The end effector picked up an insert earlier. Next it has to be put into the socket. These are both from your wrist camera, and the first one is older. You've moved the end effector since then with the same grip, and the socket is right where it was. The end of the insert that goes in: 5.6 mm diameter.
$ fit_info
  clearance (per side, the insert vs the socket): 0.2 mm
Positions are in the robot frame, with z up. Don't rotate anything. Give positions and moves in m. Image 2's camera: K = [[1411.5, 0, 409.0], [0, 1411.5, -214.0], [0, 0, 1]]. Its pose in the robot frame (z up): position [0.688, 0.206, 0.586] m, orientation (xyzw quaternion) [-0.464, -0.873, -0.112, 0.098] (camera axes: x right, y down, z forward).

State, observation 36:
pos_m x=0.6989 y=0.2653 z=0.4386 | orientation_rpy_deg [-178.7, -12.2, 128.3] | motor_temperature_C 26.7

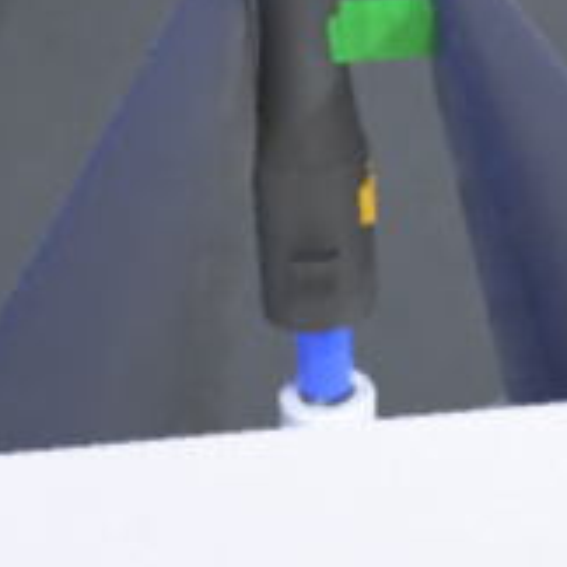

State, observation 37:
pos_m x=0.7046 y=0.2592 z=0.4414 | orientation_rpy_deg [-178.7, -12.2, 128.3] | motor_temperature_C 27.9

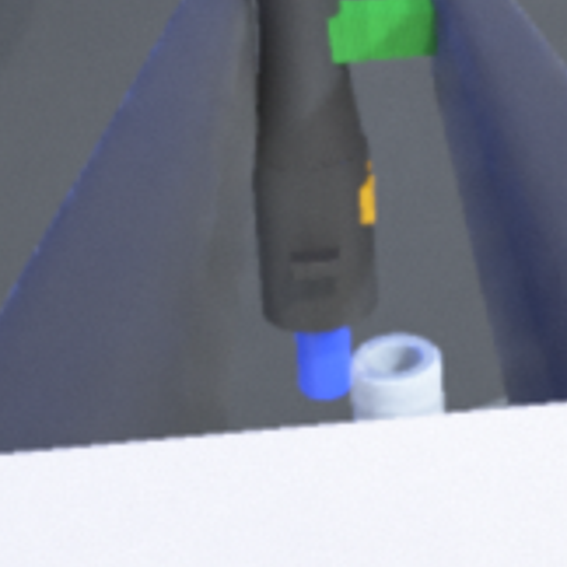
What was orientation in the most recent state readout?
[-178.7, -12.2, 128.3]
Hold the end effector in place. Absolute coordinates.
x=0.7046 y=0.2592 z=0.4414
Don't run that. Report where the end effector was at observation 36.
x=0.6989 y=0.2653 z=0.4386
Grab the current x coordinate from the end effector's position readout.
0.7046 m
